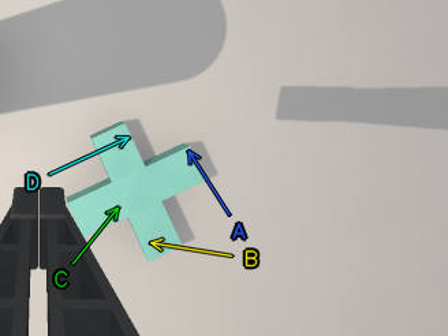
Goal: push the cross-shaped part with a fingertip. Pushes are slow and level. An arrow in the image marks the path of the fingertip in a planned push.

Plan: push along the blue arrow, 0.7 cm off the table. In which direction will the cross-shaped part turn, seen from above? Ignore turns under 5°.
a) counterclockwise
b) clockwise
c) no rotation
a
